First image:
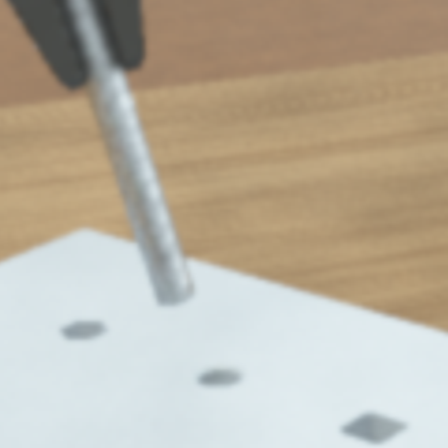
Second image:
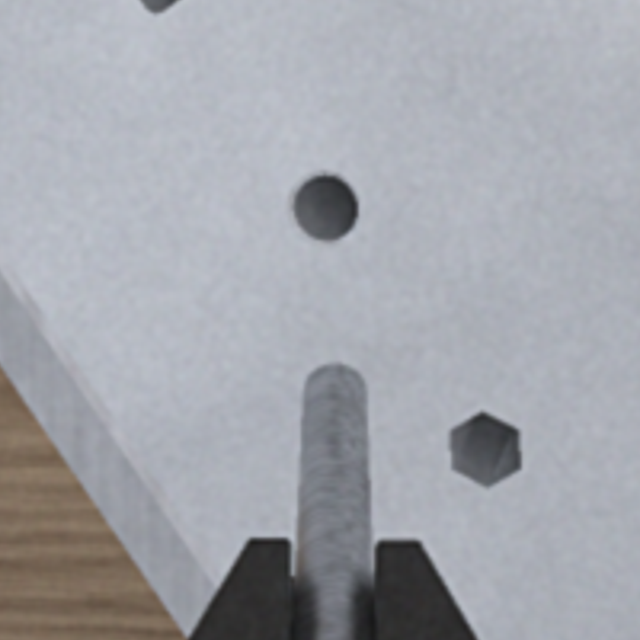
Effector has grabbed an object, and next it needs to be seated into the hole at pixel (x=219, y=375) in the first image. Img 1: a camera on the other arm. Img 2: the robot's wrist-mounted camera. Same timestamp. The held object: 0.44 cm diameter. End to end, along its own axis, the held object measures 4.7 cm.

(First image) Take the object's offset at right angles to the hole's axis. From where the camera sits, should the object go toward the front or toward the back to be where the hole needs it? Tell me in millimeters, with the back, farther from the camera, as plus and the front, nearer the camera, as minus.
-11.2 mm
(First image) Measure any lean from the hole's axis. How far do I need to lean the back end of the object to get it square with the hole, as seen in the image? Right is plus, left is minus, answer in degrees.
14°
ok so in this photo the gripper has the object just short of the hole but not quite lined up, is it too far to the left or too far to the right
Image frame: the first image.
too far to the left
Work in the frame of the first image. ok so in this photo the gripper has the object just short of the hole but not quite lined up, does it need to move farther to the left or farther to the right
farther to the right
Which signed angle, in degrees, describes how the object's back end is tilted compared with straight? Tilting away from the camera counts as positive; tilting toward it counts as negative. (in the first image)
+7°
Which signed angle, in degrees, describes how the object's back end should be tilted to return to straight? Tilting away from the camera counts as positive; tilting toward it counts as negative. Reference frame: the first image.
-7°
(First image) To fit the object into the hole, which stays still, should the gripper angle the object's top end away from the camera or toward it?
Angle the top end 7 degrees toward the camera.
